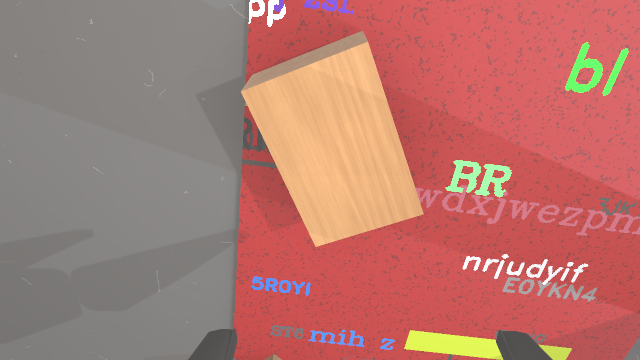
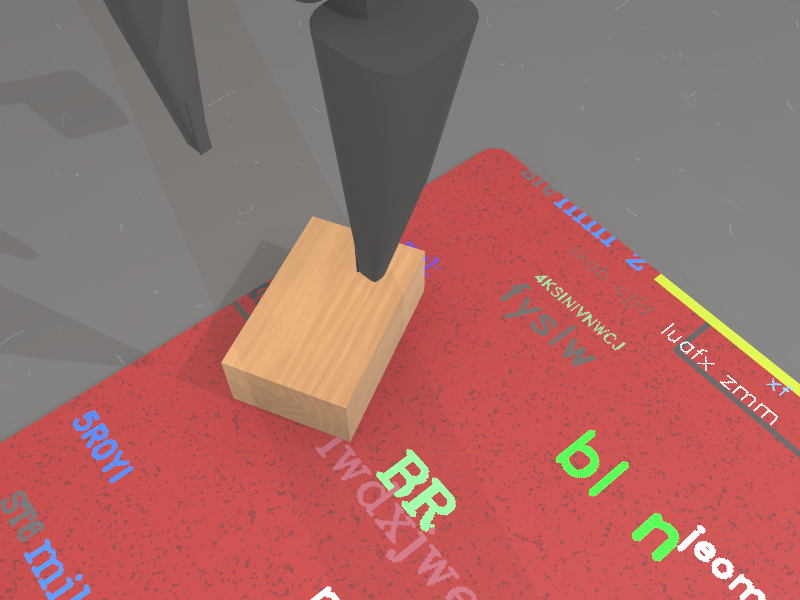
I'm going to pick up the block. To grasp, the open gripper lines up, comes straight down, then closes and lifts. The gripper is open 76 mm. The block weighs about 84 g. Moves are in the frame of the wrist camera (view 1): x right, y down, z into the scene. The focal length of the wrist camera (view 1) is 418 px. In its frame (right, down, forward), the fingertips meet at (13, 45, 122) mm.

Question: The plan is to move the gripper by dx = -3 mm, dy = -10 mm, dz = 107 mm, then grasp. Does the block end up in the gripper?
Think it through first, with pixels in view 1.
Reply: Open fingertips: (269, 244) and (408, 244)
Their height above the table: 13 mm
Way in: clear.
Between the pads: nothing. They close 8 mm to the side of it.
Answer: No

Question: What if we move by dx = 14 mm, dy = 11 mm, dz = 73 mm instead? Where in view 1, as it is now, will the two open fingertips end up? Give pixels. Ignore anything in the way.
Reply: (298, 300) and (461, 300)

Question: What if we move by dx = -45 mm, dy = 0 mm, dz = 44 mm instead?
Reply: (144, 293) and (335, 294)

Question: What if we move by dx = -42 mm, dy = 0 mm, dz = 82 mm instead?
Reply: (183, 272) and (338, 272)
